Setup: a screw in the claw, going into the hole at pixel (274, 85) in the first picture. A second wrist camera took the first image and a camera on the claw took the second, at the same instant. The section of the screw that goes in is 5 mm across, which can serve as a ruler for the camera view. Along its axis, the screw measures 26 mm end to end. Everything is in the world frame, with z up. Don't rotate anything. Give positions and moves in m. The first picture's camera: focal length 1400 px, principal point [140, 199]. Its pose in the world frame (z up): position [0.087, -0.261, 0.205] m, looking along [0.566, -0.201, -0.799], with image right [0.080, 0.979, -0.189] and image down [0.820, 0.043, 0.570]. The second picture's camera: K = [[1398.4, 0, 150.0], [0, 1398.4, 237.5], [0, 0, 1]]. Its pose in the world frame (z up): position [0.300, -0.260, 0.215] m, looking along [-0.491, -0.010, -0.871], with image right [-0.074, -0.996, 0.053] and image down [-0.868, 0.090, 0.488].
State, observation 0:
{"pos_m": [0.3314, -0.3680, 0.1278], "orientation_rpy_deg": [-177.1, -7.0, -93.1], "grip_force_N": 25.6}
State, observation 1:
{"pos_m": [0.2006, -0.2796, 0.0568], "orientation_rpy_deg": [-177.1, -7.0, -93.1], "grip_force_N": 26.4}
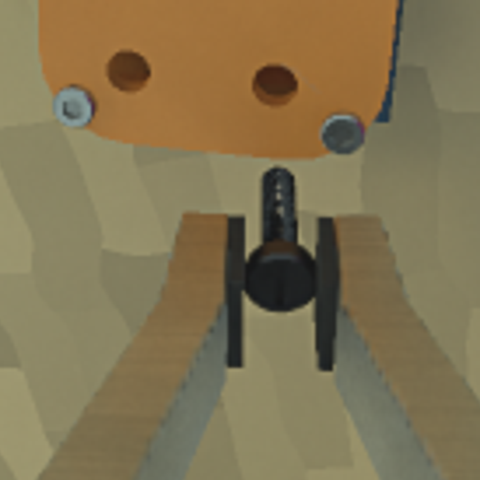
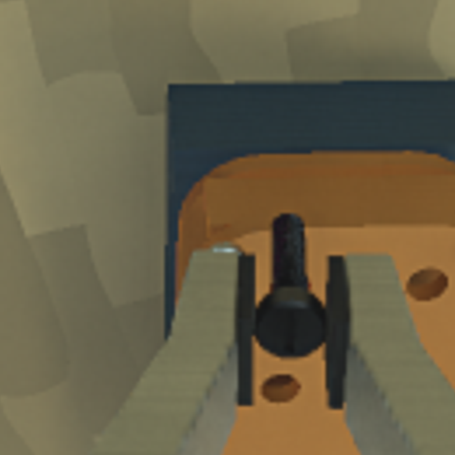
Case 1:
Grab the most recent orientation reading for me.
[-177.1, -7.0, -93.1]

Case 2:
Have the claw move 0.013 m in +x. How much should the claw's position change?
[0.0130, 0.0000, 0.0000]

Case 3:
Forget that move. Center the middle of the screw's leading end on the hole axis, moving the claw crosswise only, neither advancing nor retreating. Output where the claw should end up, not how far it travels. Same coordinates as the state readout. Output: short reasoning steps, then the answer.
Now at [0.2006, -0.2796, 0.0568]
Move by [-0.0136, -0.0006, -0.0020]
x: 0.2006 - 0.0136 = 0.1870
y: -0.2796 - 0.0006 = -0.2802
z: 0.0568 - 0.0020 = 0.0548
So: [0.1870, -0.2802, 0.0548]
